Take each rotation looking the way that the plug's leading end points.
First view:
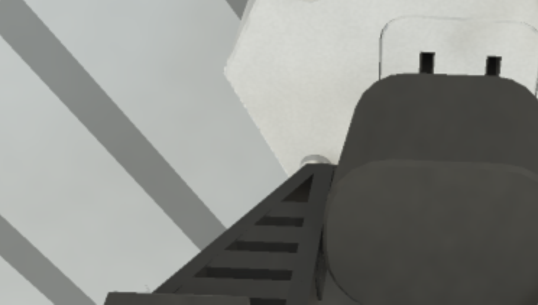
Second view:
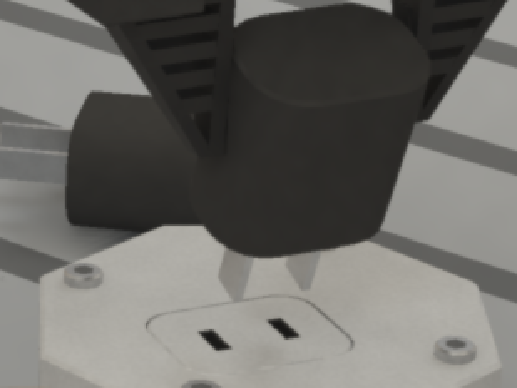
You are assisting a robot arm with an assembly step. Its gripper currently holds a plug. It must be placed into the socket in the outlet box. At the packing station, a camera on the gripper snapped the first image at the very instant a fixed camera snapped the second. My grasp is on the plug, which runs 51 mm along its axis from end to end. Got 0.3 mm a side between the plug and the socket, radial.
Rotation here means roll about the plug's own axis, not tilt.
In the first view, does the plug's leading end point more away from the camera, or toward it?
Away
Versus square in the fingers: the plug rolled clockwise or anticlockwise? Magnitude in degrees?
0 degrees
